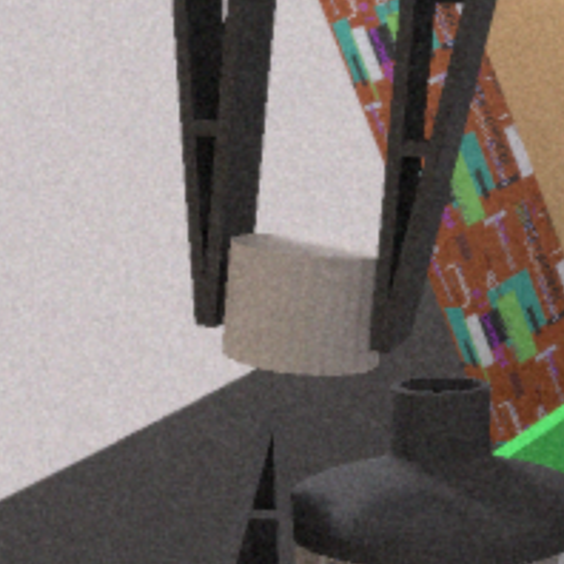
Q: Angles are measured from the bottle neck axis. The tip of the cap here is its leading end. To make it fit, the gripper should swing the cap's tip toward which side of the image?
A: Right
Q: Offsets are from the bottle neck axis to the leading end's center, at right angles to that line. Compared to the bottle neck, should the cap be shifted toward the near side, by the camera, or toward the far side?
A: Toward the far side, 7 mm.
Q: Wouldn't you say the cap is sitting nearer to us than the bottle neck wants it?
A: Yes
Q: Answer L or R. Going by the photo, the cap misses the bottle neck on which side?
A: L
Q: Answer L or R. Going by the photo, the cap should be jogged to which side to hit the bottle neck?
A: R
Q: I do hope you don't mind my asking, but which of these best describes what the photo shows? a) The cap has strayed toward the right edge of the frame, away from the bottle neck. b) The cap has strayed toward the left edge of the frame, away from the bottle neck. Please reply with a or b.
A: b
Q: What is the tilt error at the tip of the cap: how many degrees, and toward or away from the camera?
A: 3° away from the camera
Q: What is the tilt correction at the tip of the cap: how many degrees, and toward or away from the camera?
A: 3° toward the camera
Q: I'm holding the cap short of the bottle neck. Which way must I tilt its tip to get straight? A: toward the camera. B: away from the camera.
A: A
